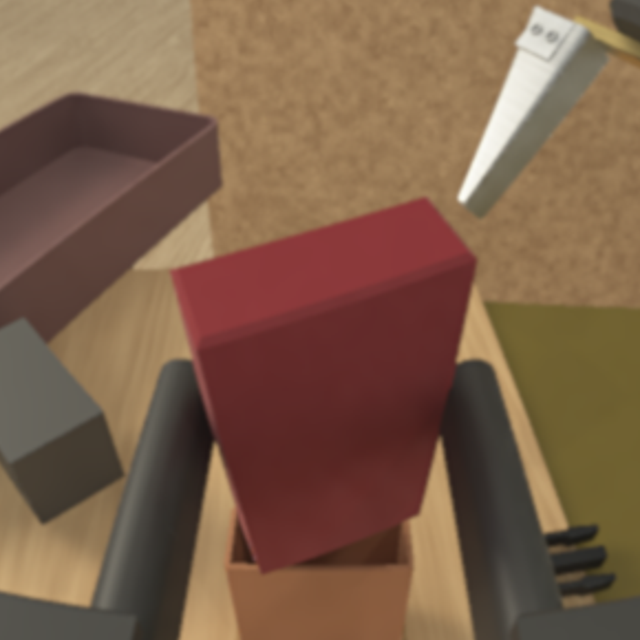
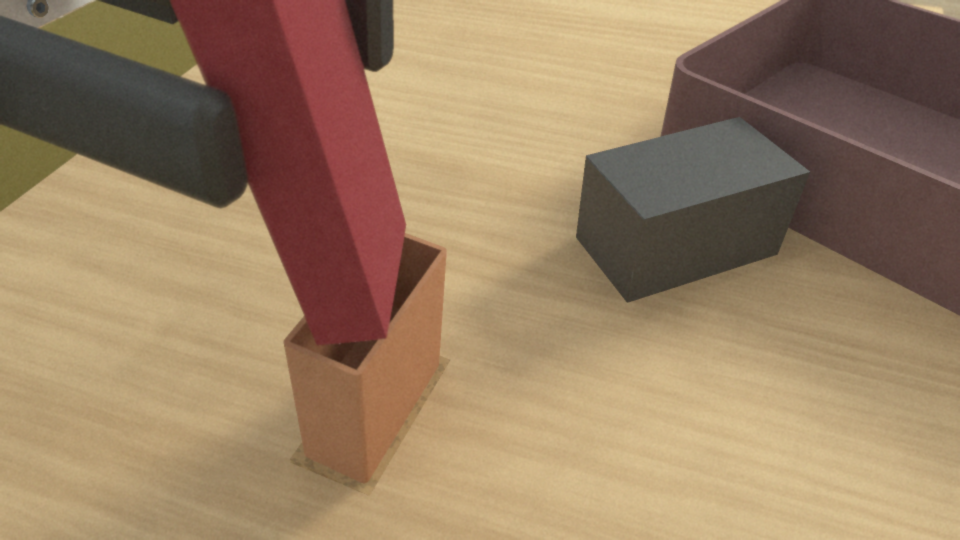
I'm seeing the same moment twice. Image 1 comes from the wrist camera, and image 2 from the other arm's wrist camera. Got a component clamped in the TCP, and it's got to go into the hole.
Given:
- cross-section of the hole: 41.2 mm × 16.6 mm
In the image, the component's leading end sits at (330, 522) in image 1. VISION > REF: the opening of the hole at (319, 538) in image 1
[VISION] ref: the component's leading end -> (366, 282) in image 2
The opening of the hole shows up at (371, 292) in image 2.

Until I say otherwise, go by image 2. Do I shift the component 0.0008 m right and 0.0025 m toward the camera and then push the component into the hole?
Not yet. That move goes the wrong way. Tilt the component's back end 12° right and 8° toward the camera, pivoting on its tip. Roll it 23° clockwise, as seen from its back end. Move the component 0.0008 m right and 0.0025 m away from the camera. Then guide it straight in.
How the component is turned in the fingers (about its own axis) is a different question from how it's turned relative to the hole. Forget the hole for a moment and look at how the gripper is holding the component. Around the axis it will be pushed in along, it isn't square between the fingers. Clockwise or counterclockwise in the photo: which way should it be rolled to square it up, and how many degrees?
clockwise, 23 degrees
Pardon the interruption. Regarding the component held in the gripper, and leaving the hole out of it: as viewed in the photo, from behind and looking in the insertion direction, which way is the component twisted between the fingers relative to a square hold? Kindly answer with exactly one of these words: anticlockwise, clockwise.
anticlockwise
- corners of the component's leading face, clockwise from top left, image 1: (246, 525), (390, 473), (413, 514), (264, 571)
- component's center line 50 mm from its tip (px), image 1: (327, 415)
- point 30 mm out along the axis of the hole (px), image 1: (317, 457)
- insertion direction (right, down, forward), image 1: [0.00, 0.93, 0.37]
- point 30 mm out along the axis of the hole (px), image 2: (366, 193)
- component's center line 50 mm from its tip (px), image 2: (296, 73)
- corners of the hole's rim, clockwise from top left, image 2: (382, 228), (441, 250), (356, 370), (289, 341)
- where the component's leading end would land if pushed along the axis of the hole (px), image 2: (367, 301)
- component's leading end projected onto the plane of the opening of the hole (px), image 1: (330, 536)
